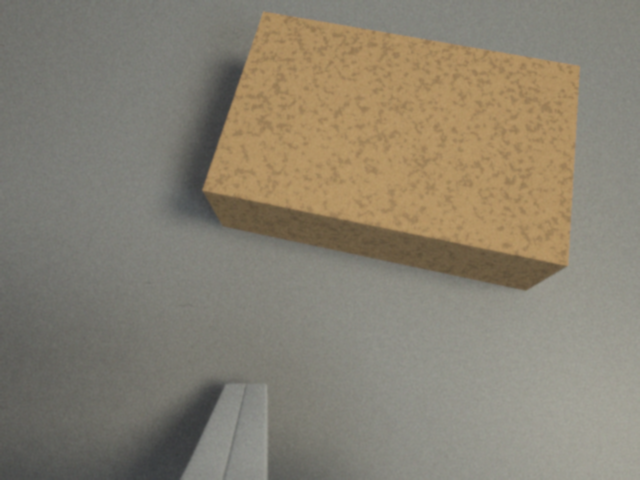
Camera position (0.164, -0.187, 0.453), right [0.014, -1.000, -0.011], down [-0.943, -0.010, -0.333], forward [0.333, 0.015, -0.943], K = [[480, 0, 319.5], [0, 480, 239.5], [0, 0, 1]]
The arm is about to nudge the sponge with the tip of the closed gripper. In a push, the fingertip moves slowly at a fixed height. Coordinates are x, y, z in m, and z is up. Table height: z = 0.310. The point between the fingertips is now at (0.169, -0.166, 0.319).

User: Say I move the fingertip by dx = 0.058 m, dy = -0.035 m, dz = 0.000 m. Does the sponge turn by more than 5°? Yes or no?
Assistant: No

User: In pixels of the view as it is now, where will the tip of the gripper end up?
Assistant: (372, 191)

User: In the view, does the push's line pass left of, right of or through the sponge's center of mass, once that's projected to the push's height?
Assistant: Through it
